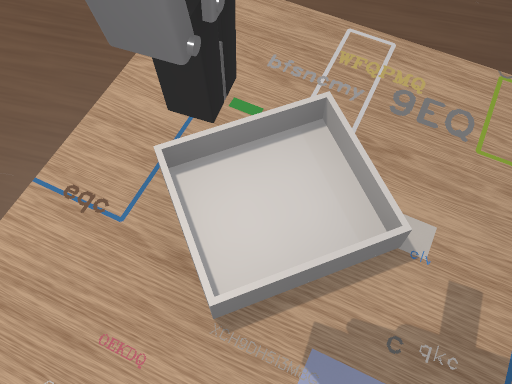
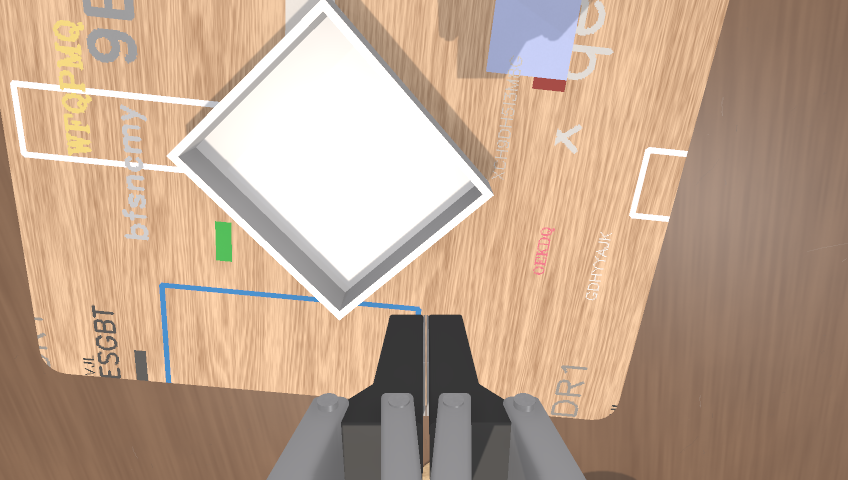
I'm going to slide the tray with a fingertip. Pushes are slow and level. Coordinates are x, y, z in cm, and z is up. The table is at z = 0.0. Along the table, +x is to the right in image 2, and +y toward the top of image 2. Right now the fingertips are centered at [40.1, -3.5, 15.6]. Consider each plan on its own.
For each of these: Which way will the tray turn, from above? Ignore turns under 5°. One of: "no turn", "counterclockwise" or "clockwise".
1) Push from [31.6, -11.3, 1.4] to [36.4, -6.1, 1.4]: counterclockwise
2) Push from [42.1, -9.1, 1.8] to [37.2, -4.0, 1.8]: no turn
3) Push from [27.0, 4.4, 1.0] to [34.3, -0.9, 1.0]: no turn
